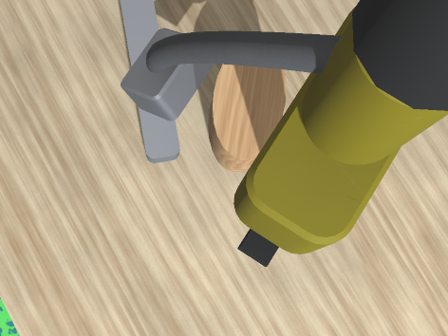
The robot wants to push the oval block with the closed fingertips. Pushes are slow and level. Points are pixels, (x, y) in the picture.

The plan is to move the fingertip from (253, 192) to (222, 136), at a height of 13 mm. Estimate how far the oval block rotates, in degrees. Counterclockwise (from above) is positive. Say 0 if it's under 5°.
-20
